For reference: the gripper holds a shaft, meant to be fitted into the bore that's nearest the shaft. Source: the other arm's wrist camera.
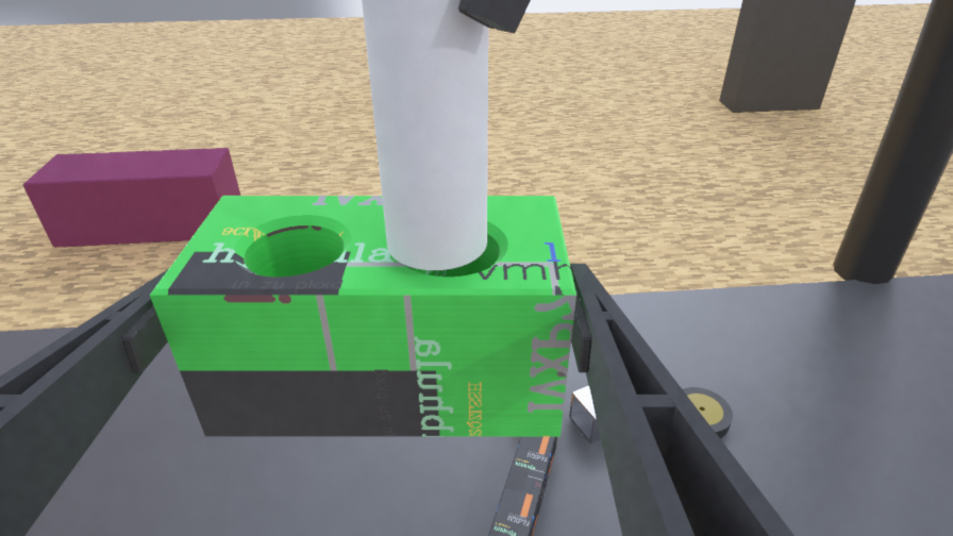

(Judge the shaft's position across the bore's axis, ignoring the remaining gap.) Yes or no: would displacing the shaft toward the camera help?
No

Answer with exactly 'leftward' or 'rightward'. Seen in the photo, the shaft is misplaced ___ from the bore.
leftward

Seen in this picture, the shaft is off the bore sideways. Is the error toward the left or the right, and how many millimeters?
Toward the left, 3.3 mm
